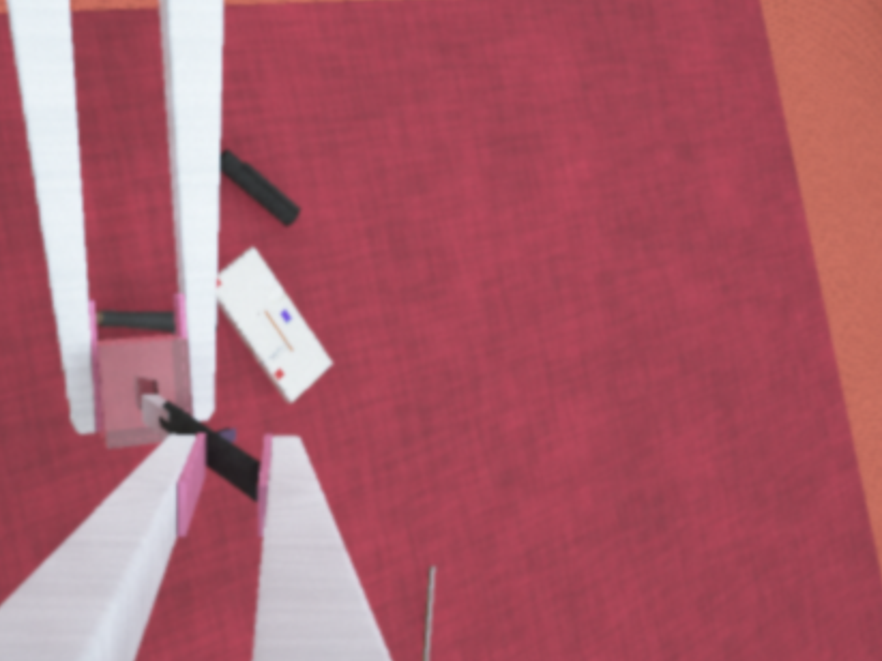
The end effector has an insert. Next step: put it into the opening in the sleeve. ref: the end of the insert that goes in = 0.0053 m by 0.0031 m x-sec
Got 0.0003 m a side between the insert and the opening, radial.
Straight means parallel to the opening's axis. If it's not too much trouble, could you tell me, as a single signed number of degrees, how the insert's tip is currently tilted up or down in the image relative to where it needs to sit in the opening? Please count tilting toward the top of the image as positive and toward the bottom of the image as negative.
+14.4°

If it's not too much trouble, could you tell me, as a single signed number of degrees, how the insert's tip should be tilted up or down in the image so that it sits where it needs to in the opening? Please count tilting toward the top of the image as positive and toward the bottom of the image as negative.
-14.4°

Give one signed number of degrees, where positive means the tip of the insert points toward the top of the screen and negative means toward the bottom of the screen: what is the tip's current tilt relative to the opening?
14.4

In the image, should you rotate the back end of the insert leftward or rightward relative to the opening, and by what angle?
Leftward, 21.3°

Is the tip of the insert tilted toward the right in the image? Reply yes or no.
no

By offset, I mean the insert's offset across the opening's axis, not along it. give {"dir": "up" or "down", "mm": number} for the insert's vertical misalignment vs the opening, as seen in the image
{"dir": "down", "mm": 1}

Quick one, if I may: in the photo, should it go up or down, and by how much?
Up, 1 mm

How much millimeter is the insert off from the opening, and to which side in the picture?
1 mm to the left

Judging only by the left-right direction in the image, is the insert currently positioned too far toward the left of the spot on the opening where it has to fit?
Yes

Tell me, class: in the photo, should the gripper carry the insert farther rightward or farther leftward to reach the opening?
It should carry it farther rightward.
